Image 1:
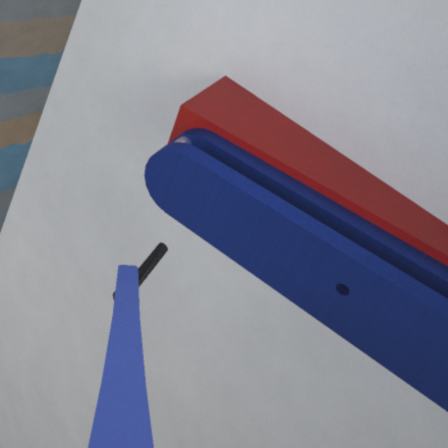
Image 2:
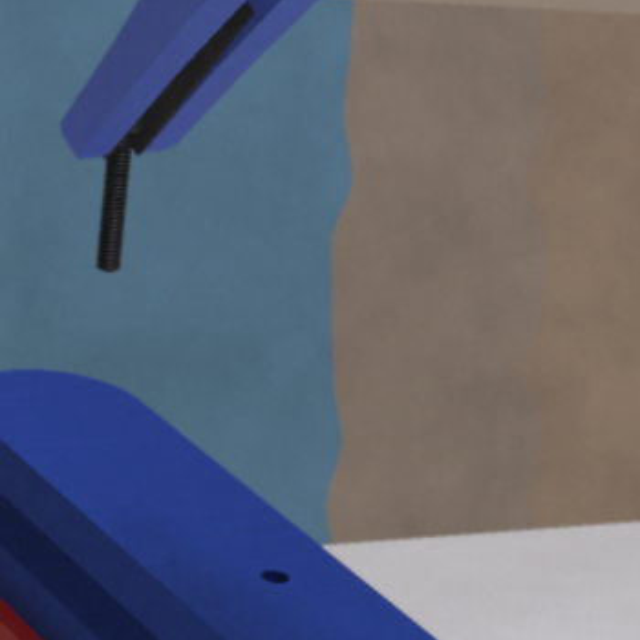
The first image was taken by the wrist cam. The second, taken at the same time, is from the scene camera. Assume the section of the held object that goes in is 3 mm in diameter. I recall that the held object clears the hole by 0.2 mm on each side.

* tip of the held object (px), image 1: x=163, y=246
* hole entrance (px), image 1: x=342, y=289
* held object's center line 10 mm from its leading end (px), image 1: x=143, y=271
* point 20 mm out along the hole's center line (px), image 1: x=321, y=343
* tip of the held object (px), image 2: x=107, y=267
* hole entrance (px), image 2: x=275, y=576
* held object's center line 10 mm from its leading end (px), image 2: x=115, y=191
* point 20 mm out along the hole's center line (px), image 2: x=303, y=418
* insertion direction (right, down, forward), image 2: [-0.23, 0.91, 0.35]
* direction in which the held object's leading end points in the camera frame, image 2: [-0.20, 0.88, 0.43]
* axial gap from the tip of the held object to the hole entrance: 23 mm
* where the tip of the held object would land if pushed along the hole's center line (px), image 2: x=83, y=436
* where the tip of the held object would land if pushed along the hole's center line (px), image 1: x=202, y=206
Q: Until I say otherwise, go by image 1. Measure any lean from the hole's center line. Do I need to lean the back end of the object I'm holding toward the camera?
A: Yes.
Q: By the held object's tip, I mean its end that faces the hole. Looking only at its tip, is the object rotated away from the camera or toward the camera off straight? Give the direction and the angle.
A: Toward the camera, 4°
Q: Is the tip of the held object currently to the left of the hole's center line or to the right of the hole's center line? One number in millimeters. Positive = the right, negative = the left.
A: -40
